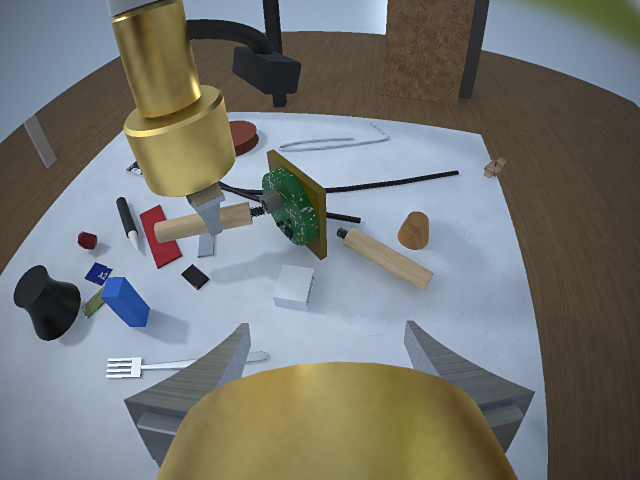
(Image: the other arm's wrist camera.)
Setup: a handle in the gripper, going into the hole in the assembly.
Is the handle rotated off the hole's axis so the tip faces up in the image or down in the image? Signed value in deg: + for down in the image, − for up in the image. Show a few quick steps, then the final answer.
Tip at x=264, y=210
50 mm back along its center line: x=210, y=221
If it were straight, that would be at x=215, y=236
The difference has a component of 16.2 px up in the image
At about 1.15 px/mm, that's 16.2 / 1.15 = 14.1 mm
Its back end leans asin(14.1 / 50) = 16° that way, so its tip points down in the image
Final answer: 16

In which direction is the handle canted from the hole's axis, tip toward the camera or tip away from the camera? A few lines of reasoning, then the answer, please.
If it were straight, the handle would be seen about 73° from end-on
It's seen about 90° from end-on
Its back end leans 90 - 73 = 17° away from the camera, so its tip points toward the camera
Final answer: Toward

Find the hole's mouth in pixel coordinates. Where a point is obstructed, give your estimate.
x=264, y=205

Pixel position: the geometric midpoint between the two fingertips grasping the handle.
x=212, y=225

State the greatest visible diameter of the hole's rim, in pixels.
12 px

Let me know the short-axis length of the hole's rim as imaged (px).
4 px

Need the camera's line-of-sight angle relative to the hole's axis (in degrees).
73 degrees

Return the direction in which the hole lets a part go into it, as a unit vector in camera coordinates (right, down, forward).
[0.79, -0.48, 0.39]

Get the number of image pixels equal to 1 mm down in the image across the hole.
1.1

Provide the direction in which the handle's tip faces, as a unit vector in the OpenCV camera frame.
[0.97, -0.20, 0.15]

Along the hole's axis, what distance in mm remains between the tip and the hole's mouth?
2.3 mm

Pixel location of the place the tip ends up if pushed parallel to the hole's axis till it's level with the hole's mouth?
x=266, y=208

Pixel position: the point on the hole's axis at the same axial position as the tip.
x=262, y=206
